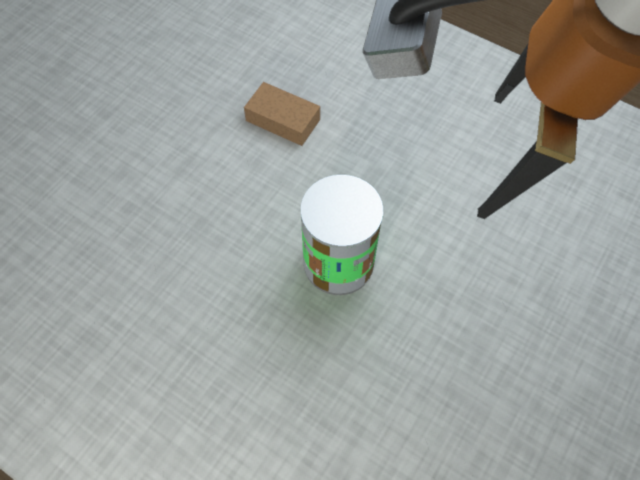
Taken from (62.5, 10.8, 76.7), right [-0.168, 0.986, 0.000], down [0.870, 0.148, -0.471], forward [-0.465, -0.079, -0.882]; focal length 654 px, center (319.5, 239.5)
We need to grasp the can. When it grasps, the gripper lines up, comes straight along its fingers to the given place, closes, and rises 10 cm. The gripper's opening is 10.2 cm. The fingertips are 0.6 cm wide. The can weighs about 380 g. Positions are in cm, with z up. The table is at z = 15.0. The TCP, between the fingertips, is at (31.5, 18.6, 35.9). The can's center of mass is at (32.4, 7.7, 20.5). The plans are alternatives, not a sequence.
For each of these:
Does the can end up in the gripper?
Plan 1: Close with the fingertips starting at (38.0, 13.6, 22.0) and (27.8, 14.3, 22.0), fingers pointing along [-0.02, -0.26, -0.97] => No.
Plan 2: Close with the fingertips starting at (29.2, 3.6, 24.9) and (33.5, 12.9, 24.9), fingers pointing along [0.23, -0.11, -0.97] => Yes.
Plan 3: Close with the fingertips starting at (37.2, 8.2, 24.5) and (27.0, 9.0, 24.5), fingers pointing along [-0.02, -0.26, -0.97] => Yes.
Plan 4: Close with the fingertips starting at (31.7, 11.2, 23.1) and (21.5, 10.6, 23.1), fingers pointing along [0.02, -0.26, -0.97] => No.
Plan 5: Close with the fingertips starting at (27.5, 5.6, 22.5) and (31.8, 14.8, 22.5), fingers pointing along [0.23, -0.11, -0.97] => No.
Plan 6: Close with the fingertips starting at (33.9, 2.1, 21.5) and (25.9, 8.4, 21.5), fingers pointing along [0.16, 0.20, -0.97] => No.
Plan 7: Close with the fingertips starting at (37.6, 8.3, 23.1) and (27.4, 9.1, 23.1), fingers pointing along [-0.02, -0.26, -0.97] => Yes.
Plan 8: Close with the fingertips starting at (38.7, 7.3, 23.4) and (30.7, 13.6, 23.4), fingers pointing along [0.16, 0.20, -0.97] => No.
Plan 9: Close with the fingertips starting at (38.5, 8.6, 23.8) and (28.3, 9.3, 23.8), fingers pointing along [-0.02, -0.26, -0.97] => Yes.
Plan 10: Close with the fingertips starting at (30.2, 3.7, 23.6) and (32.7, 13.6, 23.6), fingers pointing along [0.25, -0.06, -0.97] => Yes.
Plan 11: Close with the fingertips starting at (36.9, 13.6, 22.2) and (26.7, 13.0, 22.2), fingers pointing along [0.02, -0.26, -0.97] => No.
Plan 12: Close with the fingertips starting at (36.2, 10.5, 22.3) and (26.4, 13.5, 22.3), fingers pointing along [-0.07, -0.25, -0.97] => No.
